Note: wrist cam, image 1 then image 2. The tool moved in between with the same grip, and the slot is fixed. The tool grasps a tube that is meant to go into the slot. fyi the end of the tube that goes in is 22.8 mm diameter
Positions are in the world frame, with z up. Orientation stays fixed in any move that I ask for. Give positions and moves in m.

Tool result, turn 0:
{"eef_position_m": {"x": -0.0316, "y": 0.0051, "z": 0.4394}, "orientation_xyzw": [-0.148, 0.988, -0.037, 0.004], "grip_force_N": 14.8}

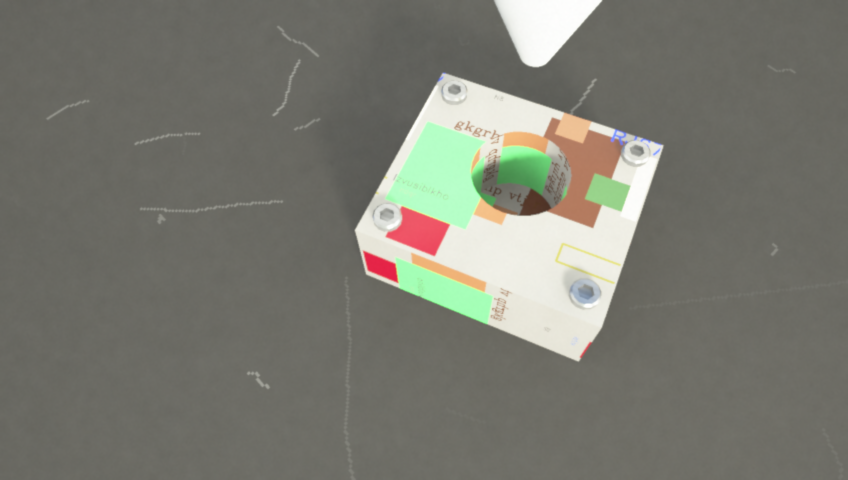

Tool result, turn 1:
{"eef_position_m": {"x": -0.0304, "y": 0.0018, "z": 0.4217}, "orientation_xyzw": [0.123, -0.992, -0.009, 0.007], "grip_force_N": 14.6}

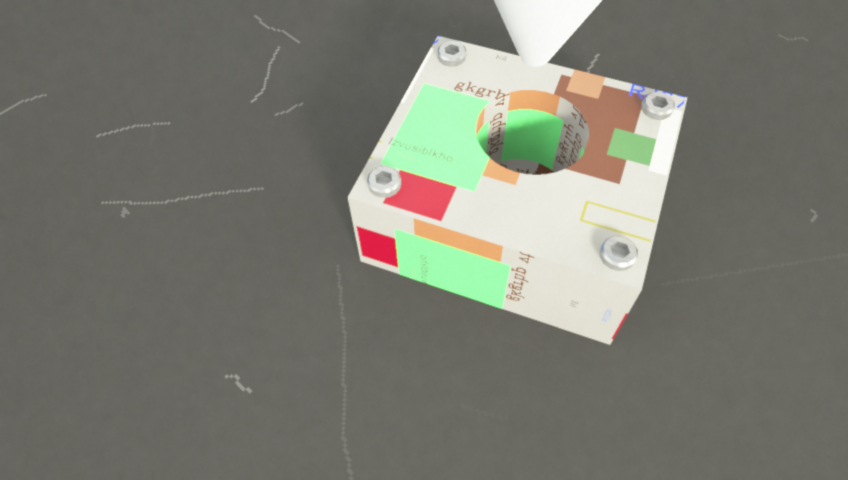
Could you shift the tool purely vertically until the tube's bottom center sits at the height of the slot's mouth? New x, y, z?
{"x": -0.0304, "y": 0.0018, "z": 0.4064}
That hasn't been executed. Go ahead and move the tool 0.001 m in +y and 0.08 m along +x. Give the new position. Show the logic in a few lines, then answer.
Now at {"x": -0.0304, "y": 0.0018, "z": 0.4217}
Move by {"x": 0.0800, "y": 0.0010, "z": 0.0000}
x: -0.0304 + 0.0800 = 0.0496
y: 0.0018 + 0.0010 = 0.0028
z: 0.4217 + 0.0000 = 0.4217
Answer: {"x": 0.0496, "y": 0.0028, "z": 0.4217}
